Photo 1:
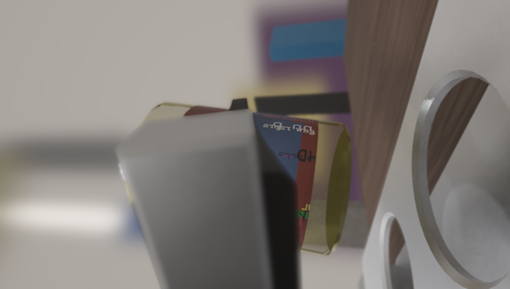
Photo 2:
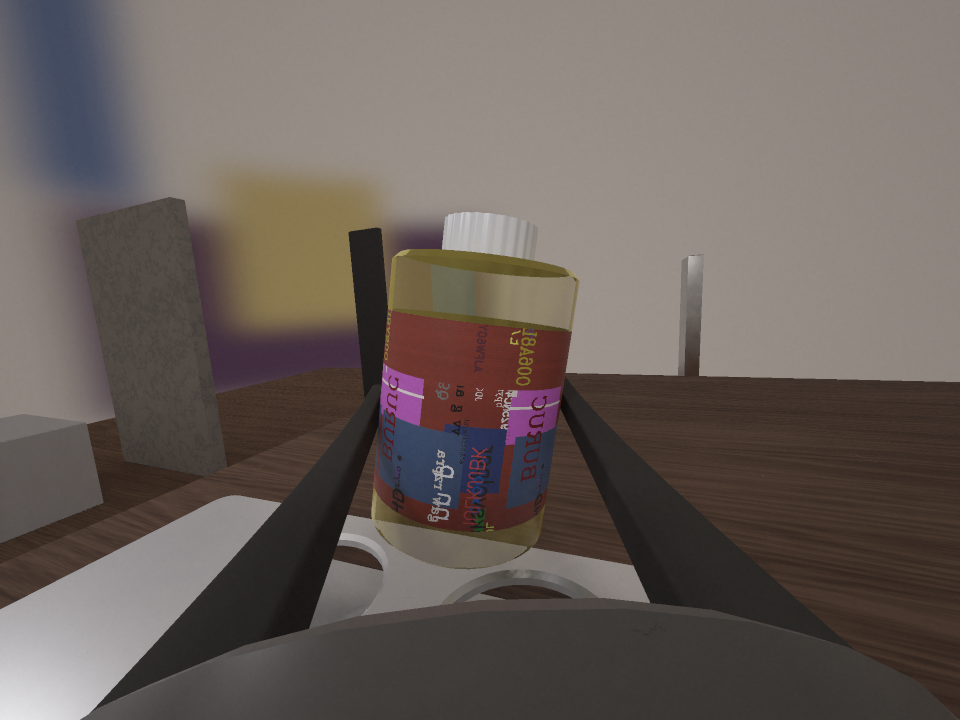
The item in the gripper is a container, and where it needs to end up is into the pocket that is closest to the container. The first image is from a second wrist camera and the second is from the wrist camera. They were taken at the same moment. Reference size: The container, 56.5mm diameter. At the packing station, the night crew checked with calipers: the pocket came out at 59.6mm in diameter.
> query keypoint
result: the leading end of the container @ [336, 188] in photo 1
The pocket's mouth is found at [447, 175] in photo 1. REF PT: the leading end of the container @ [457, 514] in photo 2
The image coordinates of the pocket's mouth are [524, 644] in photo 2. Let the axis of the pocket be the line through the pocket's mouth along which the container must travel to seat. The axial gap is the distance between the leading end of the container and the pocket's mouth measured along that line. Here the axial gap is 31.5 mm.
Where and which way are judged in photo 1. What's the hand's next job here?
Tilt the container's rear end 8° toward the bottom of the picture and 5° to the far side, pivoting on its leading end. Shift the container 6 mm toward the top of the picture and 27 mm to the near side. Then push it straight in.
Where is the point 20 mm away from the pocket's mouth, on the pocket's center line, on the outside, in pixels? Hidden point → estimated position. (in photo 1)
[378, 174]
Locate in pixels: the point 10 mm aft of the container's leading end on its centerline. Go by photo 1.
[313, 184]
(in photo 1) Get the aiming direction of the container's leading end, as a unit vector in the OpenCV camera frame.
[0.98, 0.14, -0.15]
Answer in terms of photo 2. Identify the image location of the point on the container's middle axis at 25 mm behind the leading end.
[465, 444]
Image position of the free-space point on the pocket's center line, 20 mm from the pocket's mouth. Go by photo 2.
[522, 584]
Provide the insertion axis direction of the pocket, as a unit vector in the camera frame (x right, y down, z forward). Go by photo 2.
[0.05, 0.99, 0.15]
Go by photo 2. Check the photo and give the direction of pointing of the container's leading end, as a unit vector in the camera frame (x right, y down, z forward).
[-0.12, 0.98, 0.15]
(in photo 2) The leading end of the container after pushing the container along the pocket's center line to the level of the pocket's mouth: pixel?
[462, 597]
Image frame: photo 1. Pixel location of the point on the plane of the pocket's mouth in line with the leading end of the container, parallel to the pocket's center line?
[417, 190]
